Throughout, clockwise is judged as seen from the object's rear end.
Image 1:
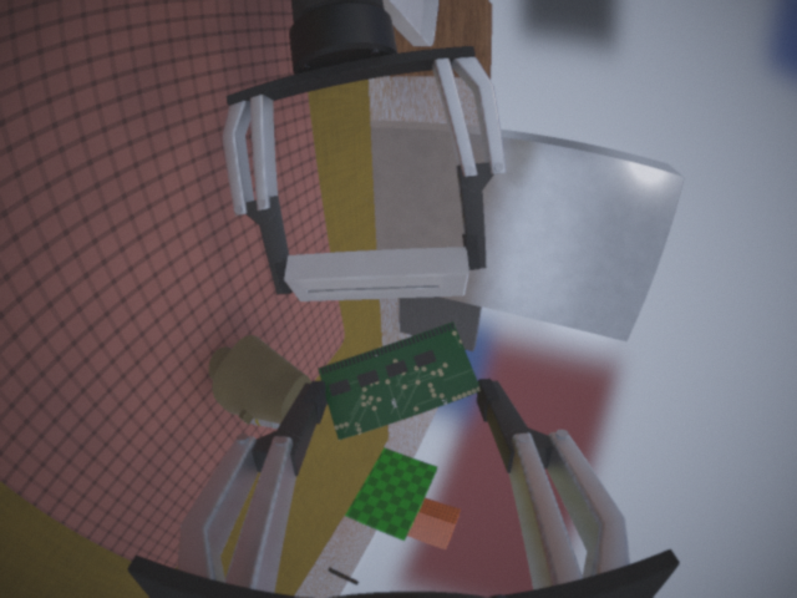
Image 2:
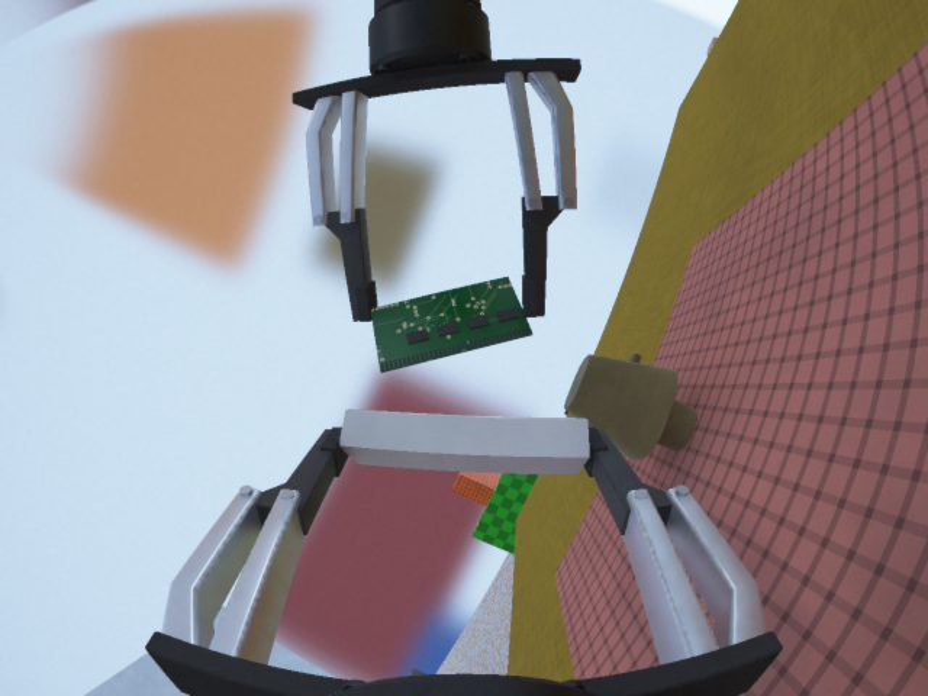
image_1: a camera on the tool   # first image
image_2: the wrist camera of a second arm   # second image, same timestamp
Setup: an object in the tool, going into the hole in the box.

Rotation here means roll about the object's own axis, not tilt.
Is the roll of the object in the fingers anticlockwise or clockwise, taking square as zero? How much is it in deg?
anticlockwise, 4 degrees
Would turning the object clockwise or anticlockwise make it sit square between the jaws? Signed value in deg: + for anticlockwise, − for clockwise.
-4
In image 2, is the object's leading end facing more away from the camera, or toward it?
toward
